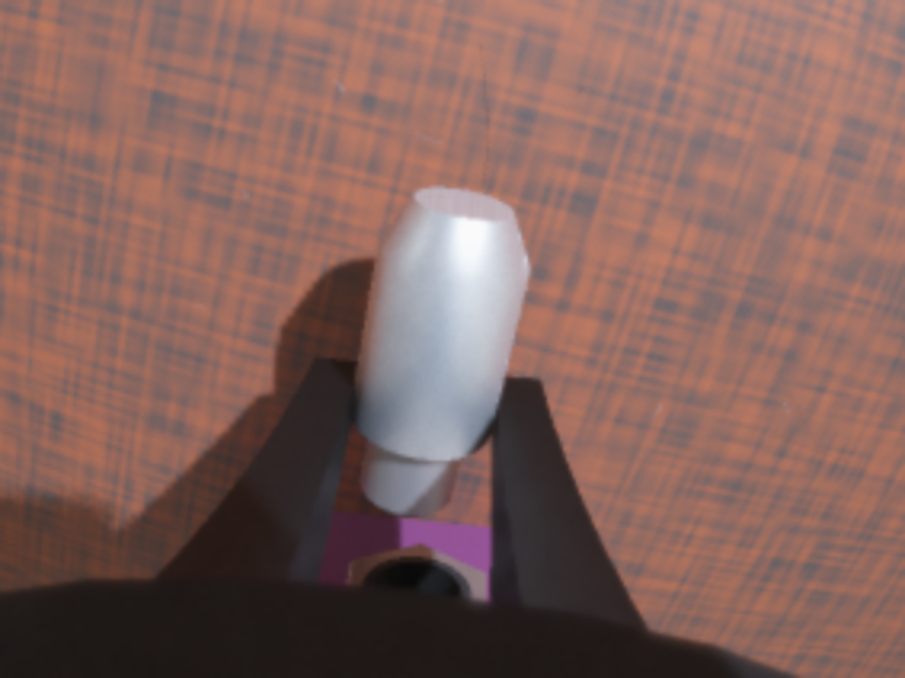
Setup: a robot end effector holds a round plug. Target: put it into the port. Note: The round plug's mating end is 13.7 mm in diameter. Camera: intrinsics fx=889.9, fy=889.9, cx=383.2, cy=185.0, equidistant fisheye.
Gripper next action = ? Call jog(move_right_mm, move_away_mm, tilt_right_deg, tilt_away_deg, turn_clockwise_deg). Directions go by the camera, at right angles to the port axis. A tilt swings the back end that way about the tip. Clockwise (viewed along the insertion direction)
jog(3.5, -3.3, -5, 0, 0)

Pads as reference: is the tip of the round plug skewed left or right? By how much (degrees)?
Left, 5 degrees
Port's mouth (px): (416, 590)
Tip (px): (403, 498)
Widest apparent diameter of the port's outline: 91 px
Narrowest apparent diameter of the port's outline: 58 px
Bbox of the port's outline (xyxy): [371, 562, 461, 621]
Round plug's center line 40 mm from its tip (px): (455, 250)
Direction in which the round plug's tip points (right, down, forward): [-0.16, 0.95, 0.28]
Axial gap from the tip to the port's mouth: 15 mm
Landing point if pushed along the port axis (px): (395, 574)
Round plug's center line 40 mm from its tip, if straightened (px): (428, 247)
